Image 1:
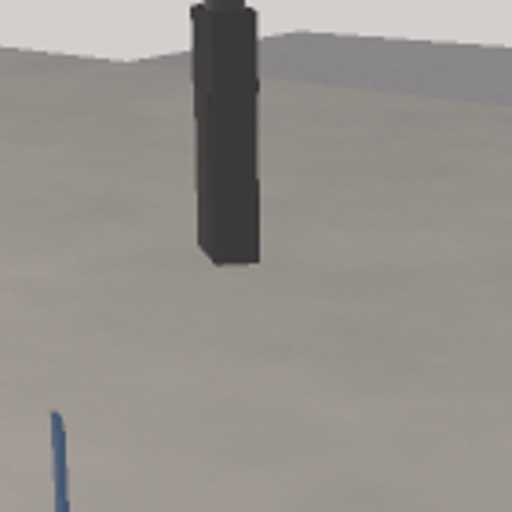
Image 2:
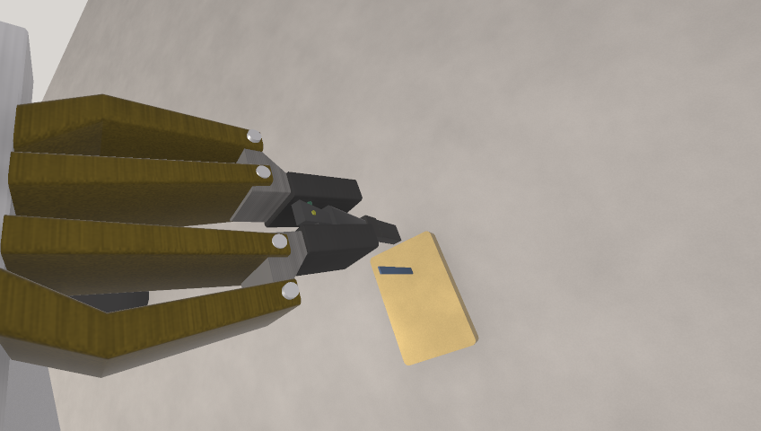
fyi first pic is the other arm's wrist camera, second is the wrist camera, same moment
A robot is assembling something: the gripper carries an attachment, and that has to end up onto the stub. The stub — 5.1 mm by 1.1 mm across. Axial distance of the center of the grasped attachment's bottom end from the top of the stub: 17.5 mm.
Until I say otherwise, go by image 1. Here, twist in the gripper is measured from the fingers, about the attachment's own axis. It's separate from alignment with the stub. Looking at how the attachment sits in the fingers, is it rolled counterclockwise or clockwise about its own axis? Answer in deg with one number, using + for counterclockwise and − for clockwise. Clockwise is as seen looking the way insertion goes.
0.0
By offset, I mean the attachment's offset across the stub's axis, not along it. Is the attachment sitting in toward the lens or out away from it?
out
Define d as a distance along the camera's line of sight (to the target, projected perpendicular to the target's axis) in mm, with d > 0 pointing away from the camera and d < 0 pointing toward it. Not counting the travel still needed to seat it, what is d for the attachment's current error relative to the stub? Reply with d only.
15.3
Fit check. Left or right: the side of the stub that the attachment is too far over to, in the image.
Right
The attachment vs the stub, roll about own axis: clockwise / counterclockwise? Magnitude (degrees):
0.0 degrees
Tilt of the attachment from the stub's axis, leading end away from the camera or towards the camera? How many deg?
0.7 degrees away
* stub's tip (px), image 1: (57, 418)
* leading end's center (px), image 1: (228, 255)
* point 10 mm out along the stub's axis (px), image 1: (53, 346)
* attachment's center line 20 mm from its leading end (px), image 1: (225, 108)
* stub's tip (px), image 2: (379, 270)
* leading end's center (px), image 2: (394, 234)
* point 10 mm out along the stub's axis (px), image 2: (371, 270)
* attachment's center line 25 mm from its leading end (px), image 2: (372, 229)
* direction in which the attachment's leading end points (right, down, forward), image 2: [0.47, 0.15, 0.87]
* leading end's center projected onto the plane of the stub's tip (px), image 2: (406, 238)
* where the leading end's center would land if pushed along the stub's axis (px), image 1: (231, 377)
